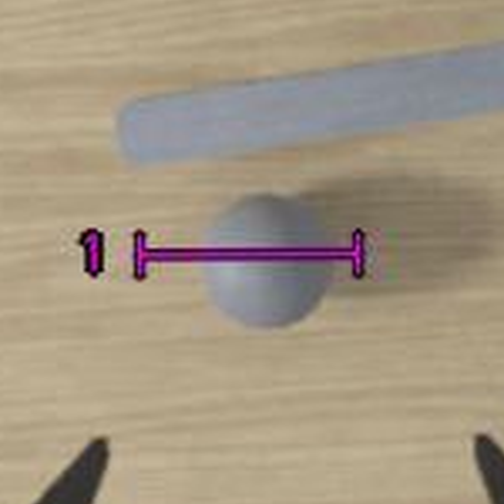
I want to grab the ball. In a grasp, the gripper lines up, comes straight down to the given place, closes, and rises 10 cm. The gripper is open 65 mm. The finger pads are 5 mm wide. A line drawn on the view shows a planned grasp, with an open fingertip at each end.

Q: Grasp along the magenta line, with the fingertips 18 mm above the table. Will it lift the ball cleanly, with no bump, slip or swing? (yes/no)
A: yes
